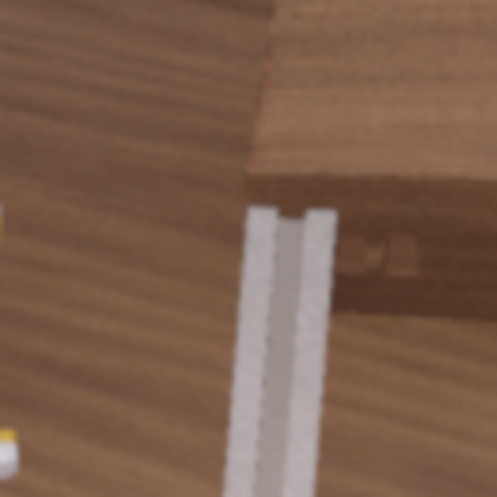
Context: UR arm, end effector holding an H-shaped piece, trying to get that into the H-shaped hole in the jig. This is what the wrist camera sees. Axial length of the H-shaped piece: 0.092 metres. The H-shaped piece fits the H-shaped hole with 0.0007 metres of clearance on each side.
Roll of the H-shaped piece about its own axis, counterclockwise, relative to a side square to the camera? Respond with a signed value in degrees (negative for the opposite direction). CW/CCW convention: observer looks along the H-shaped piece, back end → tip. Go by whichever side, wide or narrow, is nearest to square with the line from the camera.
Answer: 0.6
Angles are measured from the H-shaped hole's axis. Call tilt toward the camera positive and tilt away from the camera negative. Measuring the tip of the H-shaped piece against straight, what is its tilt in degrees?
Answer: +8.8°
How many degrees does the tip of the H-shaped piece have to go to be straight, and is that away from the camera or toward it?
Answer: 8.8°, away from the camera
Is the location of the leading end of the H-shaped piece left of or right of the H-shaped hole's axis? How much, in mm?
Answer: left, 13.0 mm
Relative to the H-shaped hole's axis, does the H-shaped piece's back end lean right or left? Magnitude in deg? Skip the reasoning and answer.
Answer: right, 3.3°
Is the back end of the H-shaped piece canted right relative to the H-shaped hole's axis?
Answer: yes
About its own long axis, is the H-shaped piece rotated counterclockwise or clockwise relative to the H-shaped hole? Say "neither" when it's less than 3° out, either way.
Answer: clockwise
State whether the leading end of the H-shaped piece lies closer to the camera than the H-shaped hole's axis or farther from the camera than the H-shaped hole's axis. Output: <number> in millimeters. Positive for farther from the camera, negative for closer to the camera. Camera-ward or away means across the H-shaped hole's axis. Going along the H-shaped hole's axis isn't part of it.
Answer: -16.0
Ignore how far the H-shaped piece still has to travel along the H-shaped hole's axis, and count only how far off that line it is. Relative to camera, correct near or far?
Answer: Far
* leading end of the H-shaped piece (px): (291, 222)
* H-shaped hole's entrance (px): (373, 255)
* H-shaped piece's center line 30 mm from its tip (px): (274, 423)
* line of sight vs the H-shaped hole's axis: 64.2°
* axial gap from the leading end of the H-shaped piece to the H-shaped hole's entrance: 3.9 mm
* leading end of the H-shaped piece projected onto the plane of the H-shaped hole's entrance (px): (295, 198)
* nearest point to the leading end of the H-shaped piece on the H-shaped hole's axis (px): (370, 278)
